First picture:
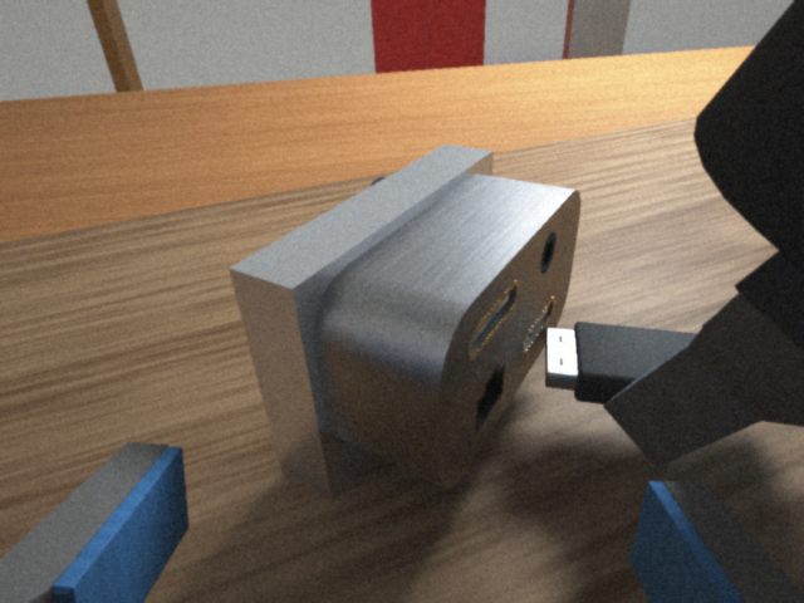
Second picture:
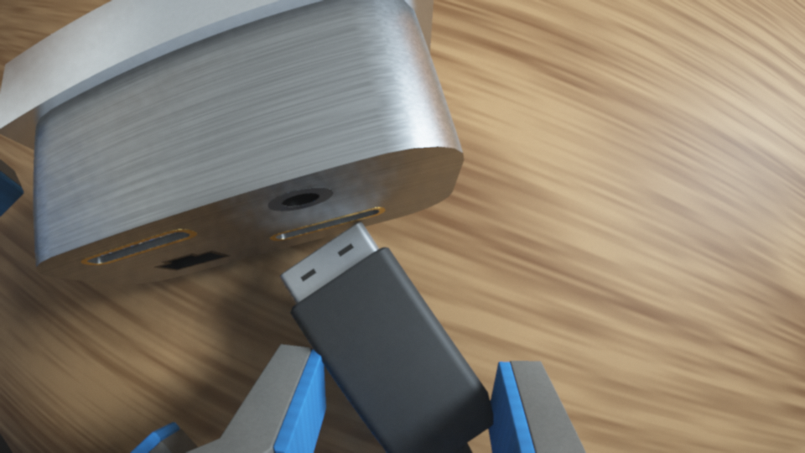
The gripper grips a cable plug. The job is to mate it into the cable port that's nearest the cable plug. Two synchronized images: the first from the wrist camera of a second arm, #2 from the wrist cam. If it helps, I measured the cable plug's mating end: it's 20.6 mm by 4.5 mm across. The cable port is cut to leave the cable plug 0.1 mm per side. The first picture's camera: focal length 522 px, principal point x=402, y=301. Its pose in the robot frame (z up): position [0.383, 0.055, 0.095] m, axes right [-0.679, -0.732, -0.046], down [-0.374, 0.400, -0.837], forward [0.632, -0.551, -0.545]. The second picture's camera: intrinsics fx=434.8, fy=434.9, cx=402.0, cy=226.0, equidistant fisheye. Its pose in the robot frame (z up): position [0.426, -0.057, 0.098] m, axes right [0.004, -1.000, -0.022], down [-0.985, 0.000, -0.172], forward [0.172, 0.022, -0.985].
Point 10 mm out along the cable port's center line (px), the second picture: x=339, y=274
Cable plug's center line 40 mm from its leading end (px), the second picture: x=429, y=411
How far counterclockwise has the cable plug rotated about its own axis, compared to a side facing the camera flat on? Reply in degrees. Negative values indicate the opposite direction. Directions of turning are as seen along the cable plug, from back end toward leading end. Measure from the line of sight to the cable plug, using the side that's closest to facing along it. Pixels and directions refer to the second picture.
6
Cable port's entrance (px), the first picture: x=539, y=325
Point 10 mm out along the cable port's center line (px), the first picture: x=579, y=337
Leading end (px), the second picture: x=320, y=250
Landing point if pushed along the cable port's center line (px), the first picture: x=532, y=351
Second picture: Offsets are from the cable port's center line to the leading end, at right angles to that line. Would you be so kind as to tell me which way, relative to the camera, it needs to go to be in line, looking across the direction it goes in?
Toward the camera
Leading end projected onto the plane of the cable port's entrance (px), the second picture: x=316, y=233
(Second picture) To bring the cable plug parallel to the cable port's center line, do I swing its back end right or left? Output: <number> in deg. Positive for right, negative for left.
-19
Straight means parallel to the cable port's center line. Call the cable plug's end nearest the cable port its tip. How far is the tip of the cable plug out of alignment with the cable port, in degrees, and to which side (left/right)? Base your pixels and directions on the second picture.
19 degrees, left
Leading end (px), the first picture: x=545, y=355
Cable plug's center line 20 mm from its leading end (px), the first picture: x=630, y=365
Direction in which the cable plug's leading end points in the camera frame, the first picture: [-0.97, -0.10, 0.20]
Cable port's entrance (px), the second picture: x=327, y=224
